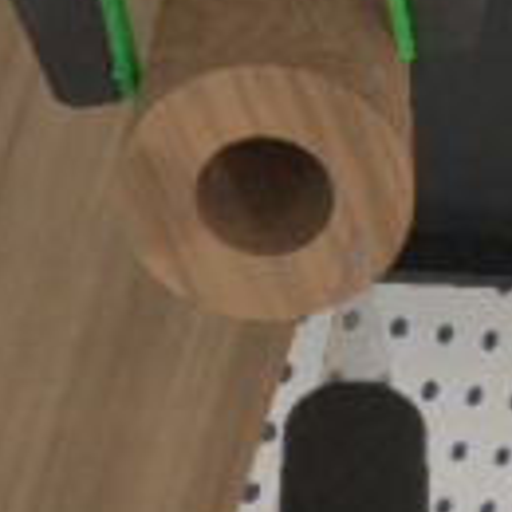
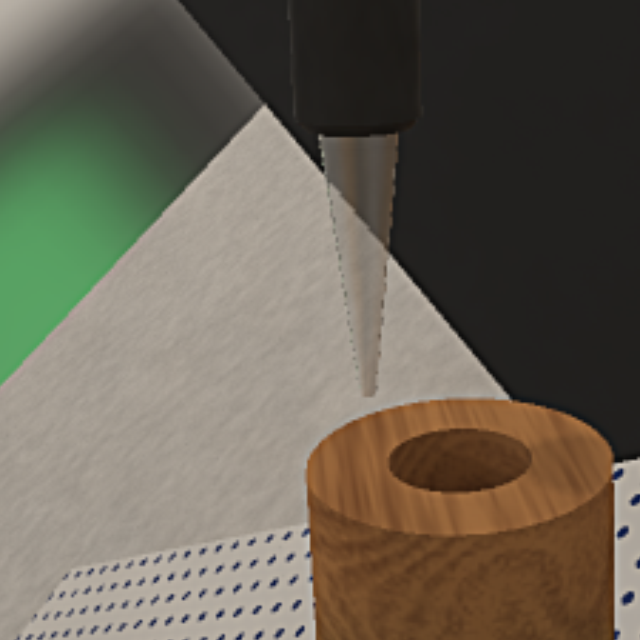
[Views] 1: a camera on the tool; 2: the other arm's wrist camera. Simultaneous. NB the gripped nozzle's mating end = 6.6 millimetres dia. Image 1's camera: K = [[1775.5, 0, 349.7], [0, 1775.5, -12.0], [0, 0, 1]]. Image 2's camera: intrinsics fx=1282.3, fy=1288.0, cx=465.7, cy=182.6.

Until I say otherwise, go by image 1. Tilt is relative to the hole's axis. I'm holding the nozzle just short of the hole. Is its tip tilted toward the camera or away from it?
Toward the camera.

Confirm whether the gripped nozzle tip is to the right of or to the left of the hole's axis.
right

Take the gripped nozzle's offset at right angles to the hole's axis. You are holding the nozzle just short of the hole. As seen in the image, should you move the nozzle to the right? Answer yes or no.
No

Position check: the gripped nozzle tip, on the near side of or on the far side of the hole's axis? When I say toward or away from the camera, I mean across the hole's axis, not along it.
far side

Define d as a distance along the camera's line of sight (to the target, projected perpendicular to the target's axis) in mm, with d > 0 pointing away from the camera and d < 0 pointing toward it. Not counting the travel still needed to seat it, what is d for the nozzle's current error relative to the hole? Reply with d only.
0.7
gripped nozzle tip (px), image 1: (357, 240)
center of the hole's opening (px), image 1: (264, 197)
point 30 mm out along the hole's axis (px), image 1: (241, 423)
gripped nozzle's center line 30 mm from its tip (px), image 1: (353, 499)
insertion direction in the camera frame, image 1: [0.01, -0.42, 0.91]
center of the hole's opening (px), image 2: (459, 458)
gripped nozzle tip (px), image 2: (368, 395)
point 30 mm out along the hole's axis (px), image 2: (448, 103)
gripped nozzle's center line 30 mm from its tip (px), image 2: (355, 38)
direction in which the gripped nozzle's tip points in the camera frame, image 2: [0.02, 0.98, 0.19]
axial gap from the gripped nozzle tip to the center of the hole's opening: 4.8 mm
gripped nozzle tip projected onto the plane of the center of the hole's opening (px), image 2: (370, 447)
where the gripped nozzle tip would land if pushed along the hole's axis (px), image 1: (358, 209)
